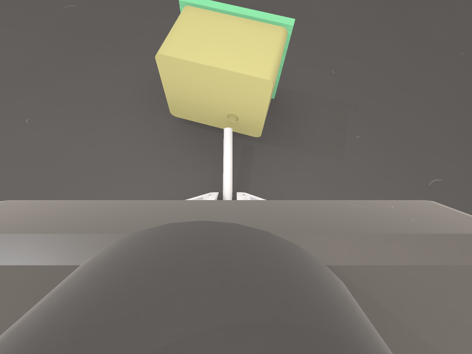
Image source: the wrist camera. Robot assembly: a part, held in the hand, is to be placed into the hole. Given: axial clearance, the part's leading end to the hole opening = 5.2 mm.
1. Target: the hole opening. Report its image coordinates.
[232, 118]

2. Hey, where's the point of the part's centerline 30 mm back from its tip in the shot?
[227, 178]

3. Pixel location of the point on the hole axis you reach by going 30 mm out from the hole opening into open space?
[217, 161]

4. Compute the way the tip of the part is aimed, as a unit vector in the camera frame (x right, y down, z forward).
[0.00, -0.96, 0.27]

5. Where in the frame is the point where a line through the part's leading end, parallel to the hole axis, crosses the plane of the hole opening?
[230, 122]

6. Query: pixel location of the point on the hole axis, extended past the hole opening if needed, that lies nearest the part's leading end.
[230, 125]

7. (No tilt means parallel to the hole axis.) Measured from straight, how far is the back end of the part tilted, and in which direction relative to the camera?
7°, away from the camera

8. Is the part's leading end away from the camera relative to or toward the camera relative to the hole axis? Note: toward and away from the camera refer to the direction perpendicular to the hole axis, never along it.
Away

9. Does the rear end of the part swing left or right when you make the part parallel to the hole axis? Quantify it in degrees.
Left, 17°

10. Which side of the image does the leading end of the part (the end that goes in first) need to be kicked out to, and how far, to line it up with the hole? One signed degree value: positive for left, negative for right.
-17°

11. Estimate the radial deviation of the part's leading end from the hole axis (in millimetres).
5 mm
